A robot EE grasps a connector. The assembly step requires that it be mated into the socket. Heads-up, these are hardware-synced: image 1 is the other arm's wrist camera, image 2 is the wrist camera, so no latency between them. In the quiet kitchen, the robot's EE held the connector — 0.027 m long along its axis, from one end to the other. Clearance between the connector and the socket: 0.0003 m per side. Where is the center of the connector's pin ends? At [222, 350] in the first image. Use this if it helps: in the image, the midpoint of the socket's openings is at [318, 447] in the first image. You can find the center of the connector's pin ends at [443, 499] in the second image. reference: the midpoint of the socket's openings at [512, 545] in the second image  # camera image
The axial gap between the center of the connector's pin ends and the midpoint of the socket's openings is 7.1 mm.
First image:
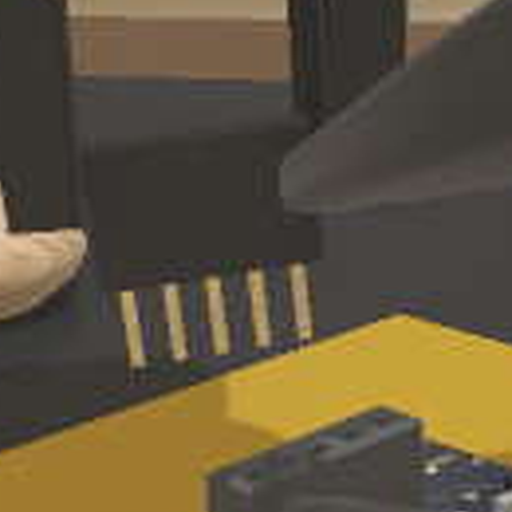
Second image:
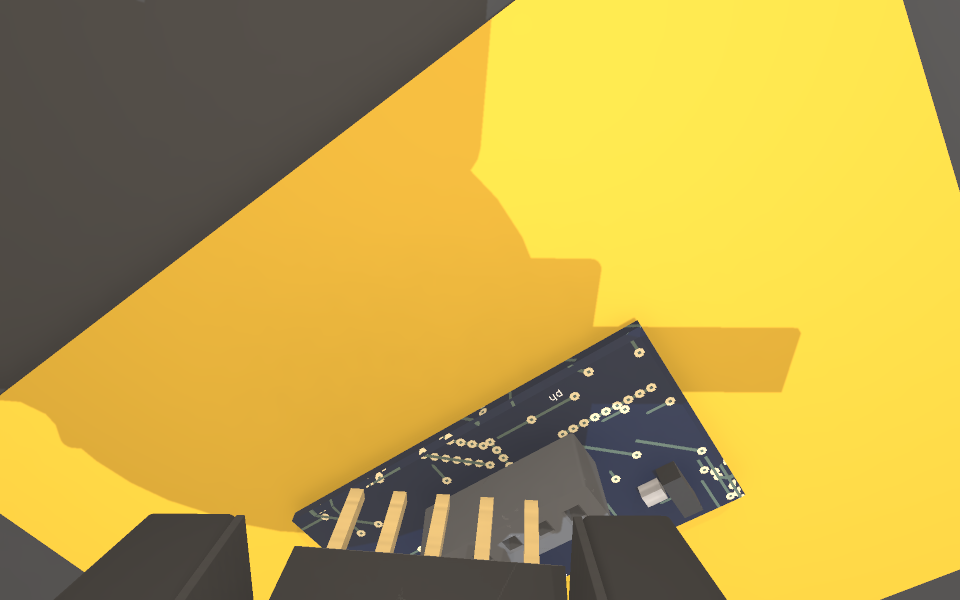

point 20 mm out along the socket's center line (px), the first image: [313, 278]
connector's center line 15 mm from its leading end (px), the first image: [205, 231]
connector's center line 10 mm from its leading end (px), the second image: [429, 574]
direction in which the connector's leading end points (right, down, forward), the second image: [0.08, -0.43, 0.90]
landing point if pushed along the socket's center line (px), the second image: [446, 458]
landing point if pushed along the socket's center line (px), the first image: [225, 405]
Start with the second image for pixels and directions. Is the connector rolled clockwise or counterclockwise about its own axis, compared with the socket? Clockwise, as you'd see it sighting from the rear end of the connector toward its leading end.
clockwise
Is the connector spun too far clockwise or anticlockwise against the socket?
clockwise
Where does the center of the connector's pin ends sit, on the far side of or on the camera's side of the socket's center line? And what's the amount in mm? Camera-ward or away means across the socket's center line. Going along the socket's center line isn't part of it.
15.6 mm to the camera's side
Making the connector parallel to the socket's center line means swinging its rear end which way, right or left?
right
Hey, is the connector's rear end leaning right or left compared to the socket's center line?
left
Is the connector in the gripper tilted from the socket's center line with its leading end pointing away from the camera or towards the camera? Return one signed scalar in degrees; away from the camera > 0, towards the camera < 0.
0
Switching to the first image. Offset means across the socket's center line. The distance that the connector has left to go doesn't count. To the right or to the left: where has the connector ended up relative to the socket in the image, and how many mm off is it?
To the left, 10.8 mm
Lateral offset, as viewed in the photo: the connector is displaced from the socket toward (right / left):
Left
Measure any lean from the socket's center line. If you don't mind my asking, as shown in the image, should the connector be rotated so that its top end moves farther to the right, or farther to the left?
Its top end should move 5° farther to the right.
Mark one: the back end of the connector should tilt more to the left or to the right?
right
